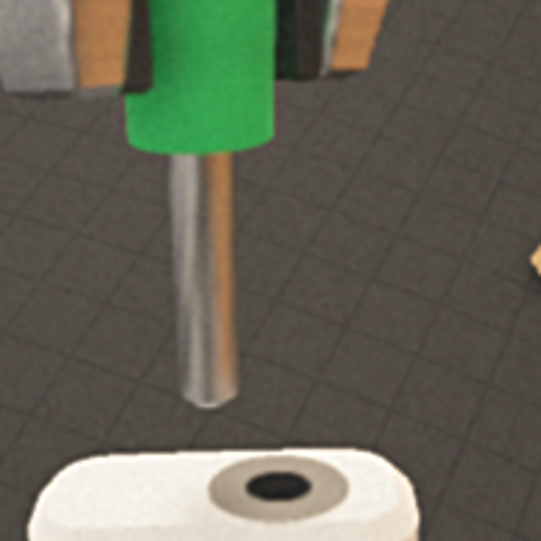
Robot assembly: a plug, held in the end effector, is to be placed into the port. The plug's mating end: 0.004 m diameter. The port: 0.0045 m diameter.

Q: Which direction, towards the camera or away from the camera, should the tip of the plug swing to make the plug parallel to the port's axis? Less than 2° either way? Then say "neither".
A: towards

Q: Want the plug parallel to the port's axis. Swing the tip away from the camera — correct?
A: no

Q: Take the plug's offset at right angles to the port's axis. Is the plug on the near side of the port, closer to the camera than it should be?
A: No

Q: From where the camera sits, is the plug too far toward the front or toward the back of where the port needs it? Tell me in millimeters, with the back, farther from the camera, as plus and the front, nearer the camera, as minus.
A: +2.4 mm

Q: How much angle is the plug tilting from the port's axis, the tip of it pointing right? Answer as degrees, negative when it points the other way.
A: -0.9
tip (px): (209, 396)
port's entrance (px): (278, 486)
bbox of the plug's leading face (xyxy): [188, 386, 230, 407]
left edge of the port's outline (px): (244, 488)
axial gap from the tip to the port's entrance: 5.8 mm
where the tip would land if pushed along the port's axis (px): (213, 472)
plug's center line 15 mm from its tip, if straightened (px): (198, 175)
